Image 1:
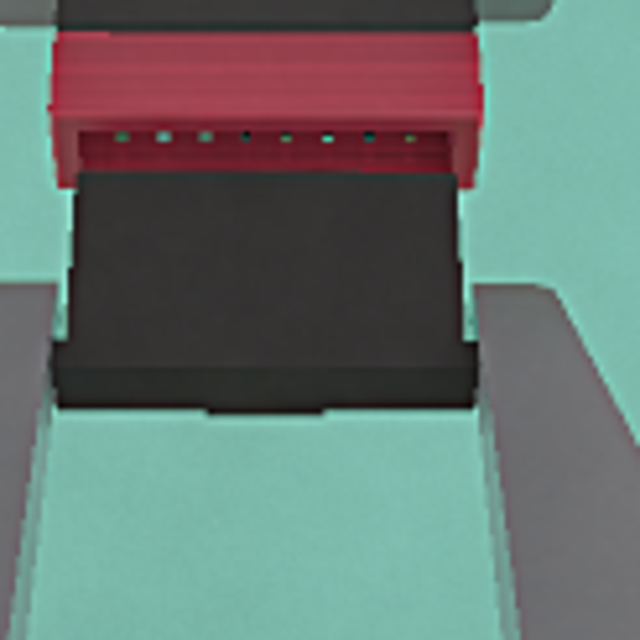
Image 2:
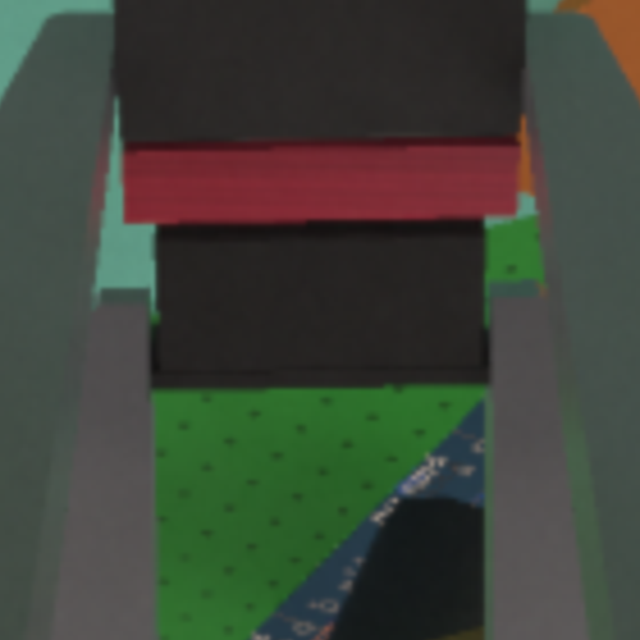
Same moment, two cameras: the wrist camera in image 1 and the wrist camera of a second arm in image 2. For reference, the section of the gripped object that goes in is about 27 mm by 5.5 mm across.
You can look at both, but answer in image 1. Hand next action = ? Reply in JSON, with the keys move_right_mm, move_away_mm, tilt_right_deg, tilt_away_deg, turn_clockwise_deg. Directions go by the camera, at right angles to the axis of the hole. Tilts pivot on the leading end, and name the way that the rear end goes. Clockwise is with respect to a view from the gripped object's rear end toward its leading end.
{"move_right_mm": 0.0, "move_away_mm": 0.0, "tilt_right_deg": 0, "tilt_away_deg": 0, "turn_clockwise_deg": 0}
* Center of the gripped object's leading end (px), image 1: (266, 191)
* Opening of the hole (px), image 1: (266, 154)
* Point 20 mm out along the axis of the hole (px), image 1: (265, 402)
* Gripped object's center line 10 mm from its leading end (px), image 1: (265, 313)
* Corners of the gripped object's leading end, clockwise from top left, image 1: (75, 168), (456, 169), (451, 213), (80, 212)
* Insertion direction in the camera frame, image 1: [0.00, -0.74, 0.67]
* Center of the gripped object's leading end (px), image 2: (319, 214)
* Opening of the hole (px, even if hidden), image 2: (319, 183)
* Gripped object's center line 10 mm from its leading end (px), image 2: (319, 308)
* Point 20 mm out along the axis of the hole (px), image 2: (320, 370)
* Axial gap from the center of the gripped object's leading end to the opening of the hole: 3.2 mm
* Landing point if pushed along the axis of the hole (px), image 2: (319, 183)
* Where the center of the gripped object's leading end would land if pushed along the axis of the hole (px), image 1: (266, 154)
